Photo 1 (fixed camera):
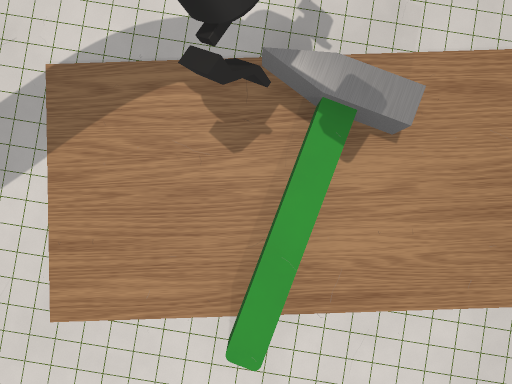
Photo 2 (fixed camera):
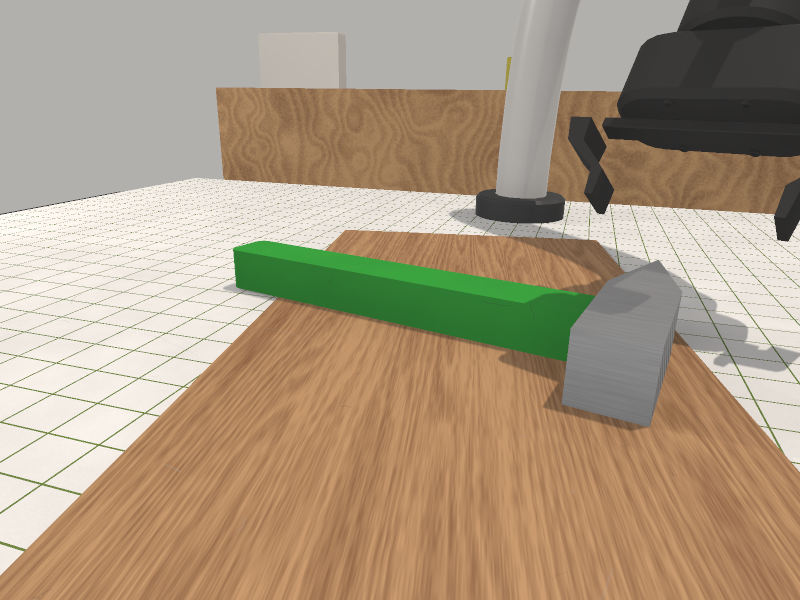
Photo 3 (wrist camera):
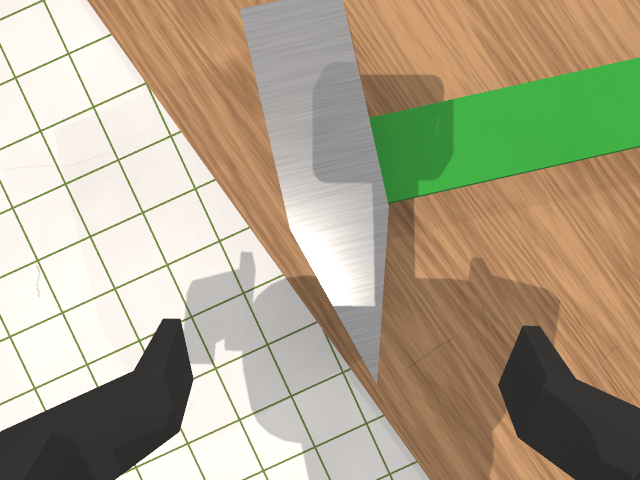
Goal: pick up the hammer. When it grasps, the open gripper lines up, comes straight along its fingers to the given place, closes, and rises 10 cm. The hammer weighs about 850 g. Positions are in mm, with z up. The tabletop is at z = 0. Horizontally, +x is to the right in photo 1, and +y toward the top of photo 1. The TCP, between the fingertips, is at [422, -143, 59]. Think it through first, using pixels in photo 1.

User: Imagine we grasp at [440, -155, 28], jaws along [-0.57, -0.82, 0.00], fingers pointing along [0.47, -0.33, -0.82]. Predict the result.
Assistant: Open fingertips: [282, 110] and [344, 22]
Their height above the table: 28 mm
Way in: clear.
The fingers overlap it by 12 mm from their tips.
Width at the pads: 27 mm
Once gripped, the pads press on it about 25° from head-on.
Weight: about 850 g
Center of mass: [343, 104]
That's more twist than the pads can resist.
Answer: It swings in the fingers, since they grip too far from its center of mass.
